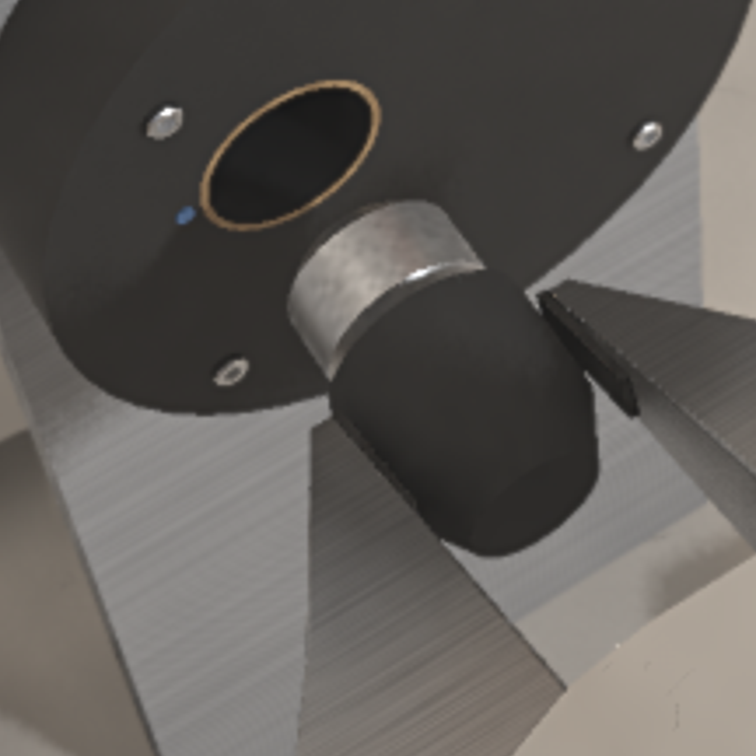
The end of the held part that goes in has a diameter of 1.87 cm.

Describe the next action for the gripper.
It's lined up and straight, so push it straight in.
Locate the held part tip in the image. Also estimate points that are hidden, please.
(355, 249)
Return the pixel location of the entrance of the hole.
(291, 156)
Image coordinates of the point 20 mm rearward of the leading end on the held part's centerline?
(458, 395)
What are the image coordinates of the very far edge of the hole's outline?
(319, 196)
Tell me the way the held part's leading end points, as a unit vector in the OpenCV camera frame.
[-0.54, -0.62, 0.57]
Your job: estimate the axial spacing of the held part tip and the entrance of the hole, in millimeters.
13.5
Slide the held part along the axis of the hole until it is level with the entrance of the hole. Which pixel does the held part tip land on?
(290, 156)
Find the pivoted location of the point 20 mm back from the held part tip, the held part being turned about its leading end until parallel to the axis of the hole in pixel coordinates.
(458, 395)
